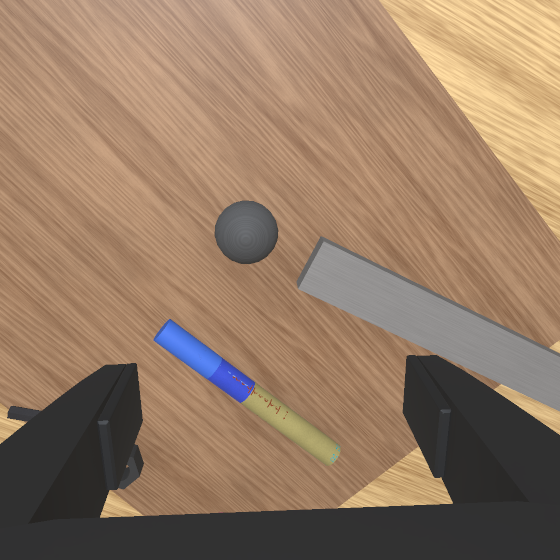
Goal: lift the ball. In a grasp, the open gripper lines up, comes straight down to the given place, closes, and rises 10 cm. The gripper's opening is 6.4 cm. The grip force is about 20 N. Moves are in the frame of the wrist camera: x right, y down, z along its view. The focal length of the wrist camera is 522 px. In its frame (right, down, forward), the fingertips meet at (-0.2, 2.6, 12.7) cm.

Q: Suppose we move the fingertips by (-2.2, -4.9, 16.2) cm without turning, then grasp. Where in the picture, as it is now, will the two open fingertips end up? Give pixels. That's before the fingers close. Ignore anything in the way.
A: (178, 240) and (294, 238)

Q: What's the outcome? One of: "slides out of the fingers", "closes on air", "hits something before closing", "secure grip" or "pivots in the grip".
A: secure grip
